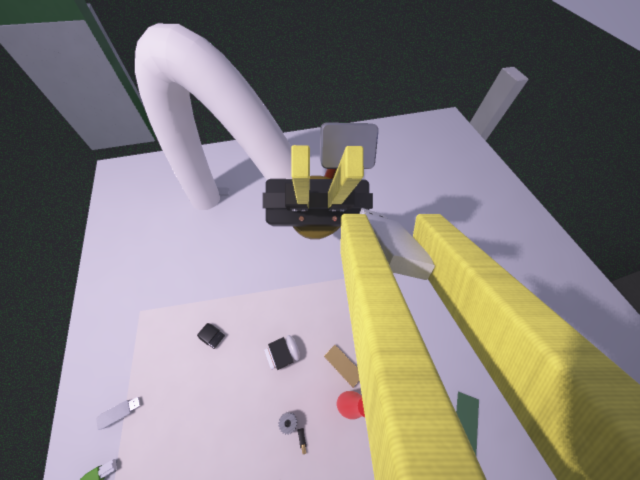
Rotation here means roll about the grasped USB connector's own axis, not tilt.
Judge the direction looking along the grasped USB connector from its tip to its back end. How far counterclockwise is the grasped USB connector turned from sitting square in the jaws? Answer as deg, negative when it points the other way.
17

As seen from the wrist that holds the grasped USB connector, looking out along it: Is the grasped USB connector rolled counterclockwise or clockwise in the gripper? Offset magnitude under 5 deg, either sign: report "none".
Clockwise

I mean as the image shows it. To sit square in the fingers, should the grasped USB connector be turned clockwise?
No

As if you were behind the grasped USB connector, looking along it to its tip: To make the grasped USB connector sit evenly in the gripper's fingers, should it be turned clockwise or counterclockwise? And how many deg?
Counterclockwise, 17 deg
